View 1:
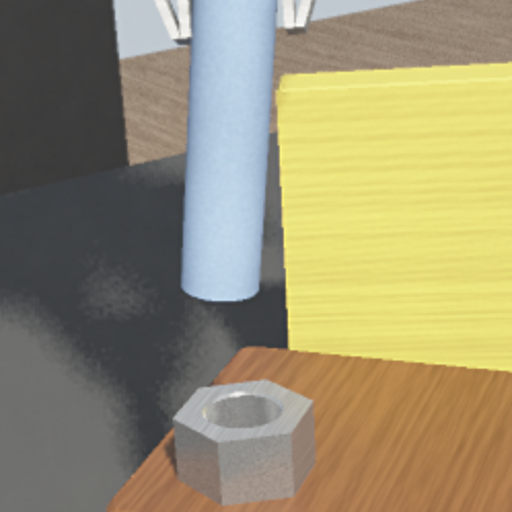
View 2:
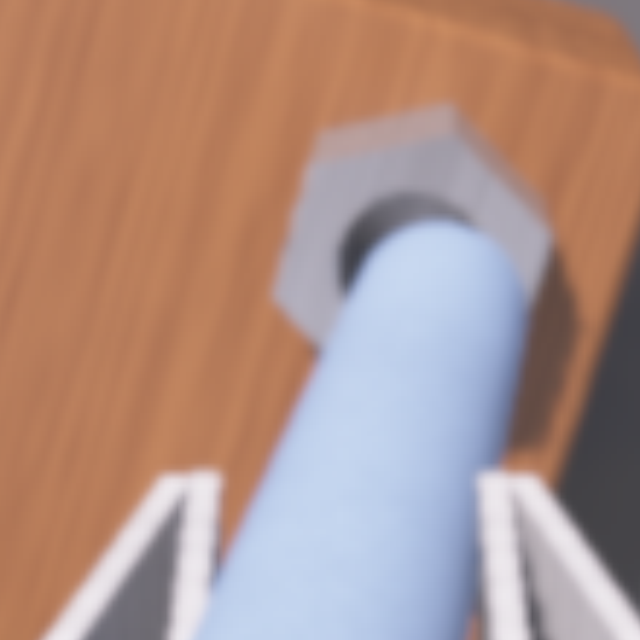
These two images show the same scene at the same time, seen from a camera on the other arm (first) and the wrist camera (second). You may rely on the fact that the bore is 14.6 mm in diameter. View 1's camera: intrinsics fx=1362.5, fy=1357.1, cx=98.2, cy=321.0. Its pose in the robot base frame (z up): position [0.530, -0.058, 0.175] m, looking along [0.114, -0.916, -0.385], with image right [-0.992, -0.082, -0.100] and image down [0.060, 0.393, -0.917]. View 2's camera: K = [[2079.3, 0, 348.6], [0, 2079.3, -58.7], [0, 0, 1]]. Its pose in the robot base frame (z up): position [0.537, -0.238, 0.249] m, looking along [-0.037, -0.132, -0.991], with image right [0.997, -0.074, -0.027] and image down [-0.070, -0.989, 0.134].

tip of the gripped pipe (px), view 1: x=220, y=286
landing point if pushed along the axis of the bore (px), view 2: x=436, y=218
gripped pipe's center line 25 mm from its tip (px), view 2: x=406, y=415
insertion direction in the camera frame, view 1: [0.10, 0.92, 0.39]
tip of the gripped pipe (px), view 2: x=440, y=308
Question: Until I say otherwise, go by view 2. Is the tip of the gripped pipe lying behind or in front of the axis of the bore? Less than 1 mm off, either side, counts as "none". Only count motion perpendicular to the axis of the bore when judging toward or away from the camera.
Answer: in front
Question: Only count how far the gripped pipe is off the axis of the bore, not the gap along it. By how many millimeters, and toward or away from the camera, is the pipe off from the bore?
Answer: 4.8 mm toward the camera.
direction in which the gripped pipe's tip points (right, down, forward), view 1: [-0.01, 0.91, 0.41]
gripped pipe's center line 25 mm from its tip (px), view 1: x=226, y=155
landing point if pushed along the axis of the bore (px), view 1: x=229, y=421
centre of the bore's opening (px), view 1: x=243, y=409
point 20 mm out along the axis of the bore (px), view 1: x=236, y=315
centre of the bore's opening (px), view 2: x=411, y=267
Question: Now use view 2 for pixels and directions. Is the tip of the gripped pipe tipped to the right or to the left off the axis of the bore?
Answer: right
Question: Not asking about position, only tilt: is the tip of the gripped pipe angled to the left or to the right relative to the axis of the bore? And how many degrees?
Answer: 6° right
